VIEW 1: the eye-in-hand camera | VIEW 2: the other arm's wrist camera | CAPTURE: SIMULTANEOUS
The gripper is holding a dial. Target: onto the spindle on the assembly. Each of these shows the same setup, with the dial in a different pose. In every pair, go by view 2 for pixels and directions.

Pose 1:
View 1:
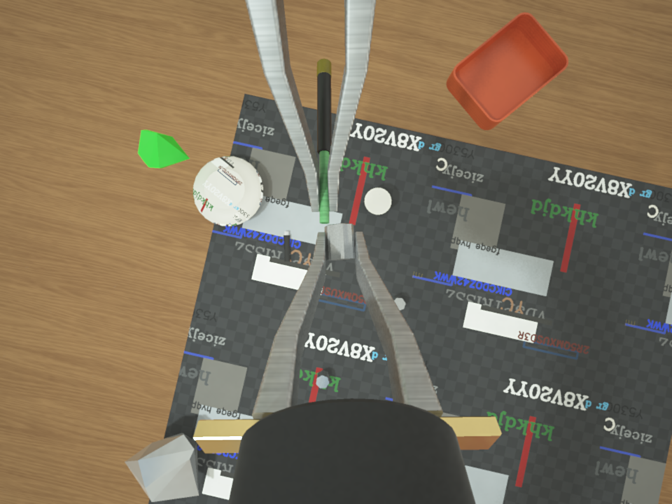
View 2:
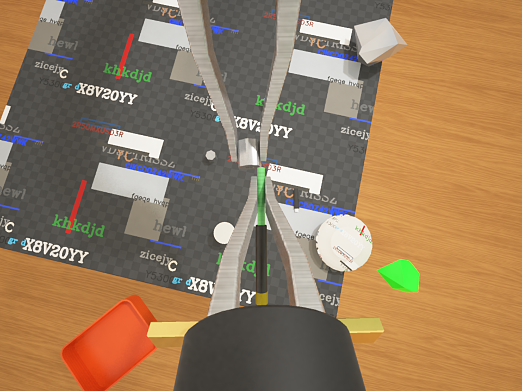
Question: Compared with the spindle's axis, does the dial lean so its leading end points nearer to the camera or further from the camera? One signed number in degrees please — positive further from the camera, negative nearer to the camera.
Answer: -4.0
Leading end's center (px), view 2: [249, 167]

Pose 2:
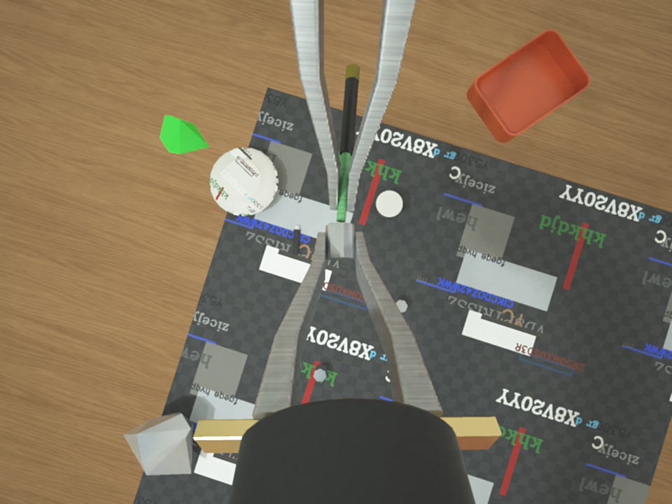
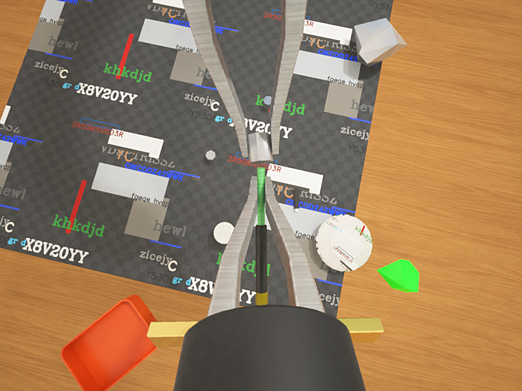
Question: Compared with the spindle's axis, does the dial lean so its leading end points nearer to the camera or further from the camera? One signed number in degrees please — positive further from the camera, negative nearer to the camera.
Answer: 0.4
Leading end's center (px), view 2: [261, 162]

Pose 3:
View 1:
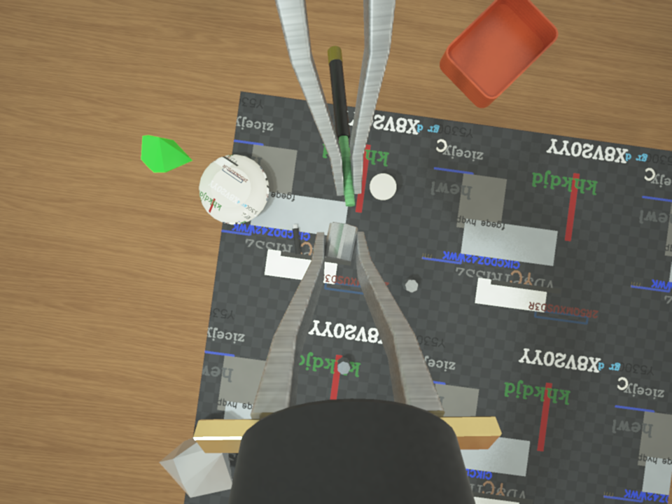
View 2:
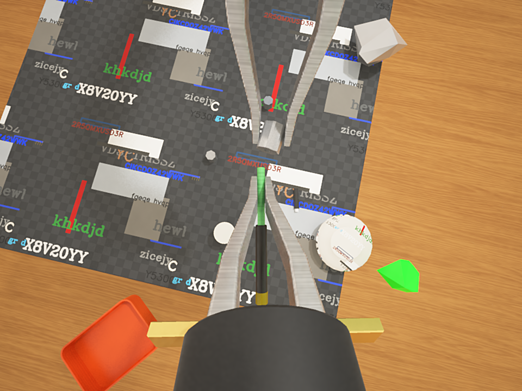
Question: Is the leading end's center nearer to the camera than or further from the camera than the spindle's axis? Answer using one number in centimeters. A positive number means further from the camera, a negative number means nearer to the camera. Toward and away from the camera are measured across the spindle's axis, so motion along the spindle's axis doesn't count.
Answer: -0.1
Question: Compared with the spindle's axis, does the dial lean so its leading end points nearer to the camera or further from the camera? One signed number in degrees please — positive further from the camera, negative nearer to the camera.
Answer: -2.2
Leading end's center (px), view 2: [267, 150]

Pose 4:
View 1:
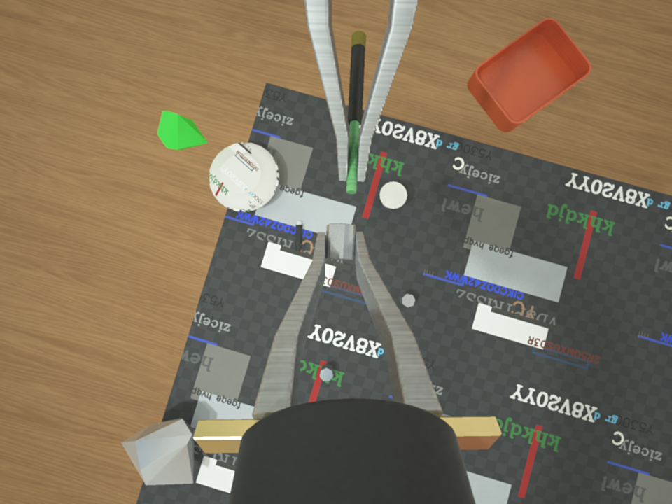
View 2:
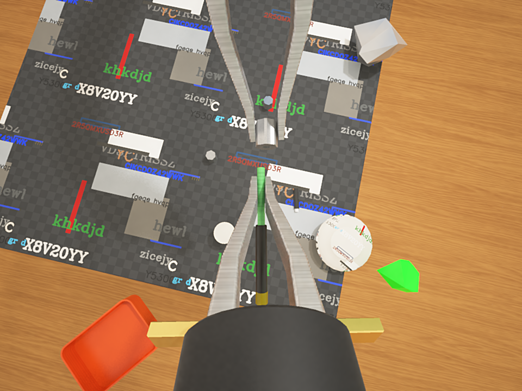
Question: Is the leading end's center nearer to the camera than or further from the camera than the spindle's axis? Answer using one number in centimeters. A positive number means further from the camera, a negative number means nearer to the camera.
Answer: 0.9
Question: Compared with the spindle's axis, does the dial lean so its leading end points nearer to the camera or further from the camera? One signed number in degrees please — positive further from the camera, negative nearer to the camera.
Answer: -4.4
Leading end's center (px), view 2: [266, 147]

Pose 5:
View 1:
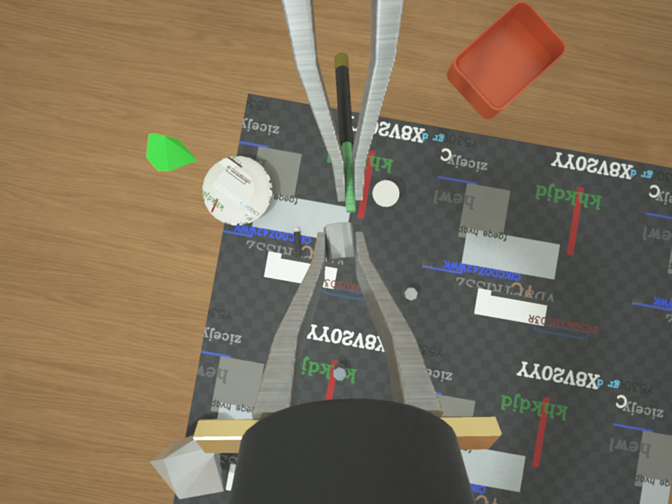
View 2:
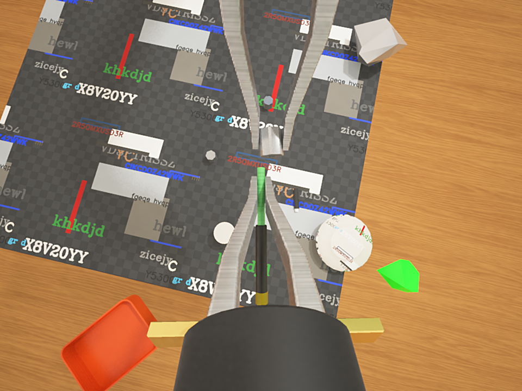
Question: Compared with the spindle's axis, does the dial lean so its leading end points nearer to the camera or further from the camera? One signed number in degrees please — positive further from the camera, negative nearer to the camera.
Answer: -0.3
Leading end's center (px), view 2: [271, 156]
